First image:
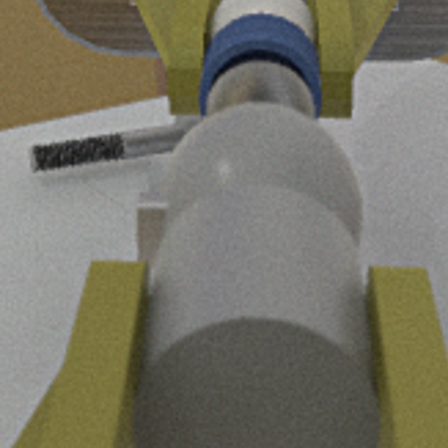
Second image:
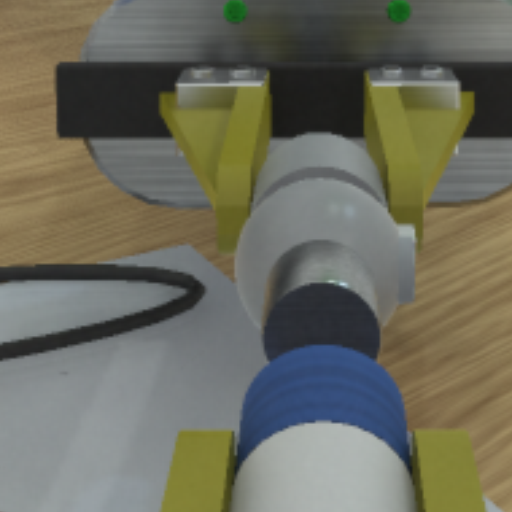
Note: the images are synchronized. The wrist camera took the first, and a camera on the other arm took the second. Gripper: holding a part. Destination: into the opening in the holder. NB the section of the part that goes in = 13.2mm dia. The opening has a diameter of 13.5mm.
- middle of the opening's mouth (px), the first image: [259, 99]
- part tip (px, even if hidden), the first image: [260, 109]
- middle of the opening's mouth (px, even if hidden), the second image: [323, 419]
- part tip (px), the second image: [321, 338]
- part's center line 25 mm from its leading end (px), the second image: [320, 264]
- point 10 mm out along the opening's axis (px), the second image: [323, 368]
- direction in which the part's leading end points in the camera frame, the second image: [0.01, 0.15, -0.99]
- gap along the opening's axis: 11.6 mm
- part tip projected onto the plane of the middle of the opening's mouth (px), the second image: [321, 395]
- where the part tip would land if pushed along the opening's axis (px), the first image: [261, 80]
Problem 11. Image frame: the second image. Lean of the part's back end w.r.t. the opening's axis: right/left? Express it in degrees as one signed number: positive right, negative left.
0
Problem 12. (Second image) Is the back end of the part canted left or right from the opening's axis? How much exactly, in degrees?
0°
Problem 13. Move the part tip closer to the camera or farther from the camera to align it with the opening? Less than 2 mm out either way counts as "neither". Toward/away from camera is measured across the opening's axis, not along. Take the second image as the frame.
farther
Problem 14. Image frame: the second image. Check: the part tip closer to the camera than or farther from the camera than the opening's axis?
closer
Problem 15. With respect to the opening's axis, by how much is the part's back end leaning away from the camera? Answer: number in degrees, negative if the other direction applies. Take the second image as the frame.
6
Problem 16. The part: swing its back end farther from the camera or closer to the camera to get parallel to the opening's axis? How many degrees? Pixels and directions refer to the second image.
6° closer
